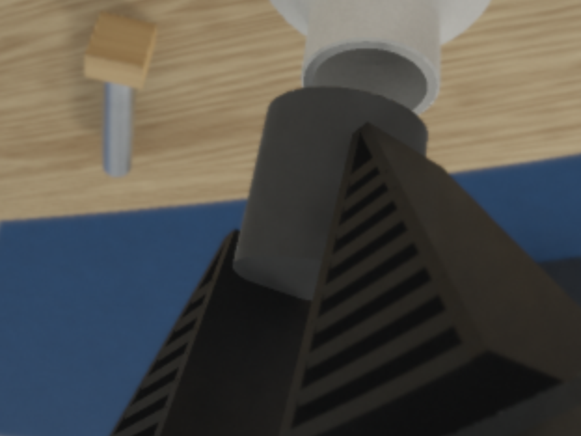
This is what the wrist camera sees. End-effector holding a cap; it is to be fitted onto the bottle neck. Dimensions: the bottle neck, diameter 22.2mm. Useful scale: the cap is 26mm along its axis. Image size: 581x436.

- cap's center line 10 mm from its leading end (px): (337, 183)
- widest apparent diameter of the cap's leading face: 162 px
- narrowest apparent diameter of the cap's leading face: 69 px
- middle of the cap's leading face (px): (347, 124)
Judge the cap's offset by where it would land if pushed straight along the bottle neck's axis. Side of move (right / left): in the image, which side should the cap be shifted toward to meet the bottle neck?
Right
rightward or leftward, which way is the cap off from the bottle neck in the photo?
leftward
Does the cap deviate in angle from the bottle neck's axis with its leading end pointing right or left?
right
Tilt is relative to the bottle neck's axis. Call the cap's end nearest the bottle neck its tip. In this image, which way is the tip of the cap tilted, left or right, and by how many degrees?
Right, 4 degrees
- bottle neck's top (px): (370, 86)
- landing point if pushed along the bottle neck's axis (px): (349, 99)
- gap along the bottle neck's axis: 5 mm
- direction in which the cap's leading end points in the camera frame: [0.16, -0.84, 0.51]
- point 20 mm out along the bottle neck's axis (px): (362, 194)
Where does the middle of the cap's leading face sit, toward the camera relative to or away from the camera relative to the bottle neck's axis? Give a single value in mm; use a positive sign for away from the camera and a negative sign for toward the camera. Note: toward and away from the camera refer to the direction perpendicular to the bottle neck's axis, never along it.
4
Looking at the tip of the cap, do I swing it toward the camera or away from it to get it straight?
Away
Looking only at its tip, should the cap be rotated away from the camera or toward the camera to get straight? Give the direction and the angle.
Away from the camera, 11°
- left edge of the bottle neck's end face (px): (303, 80)
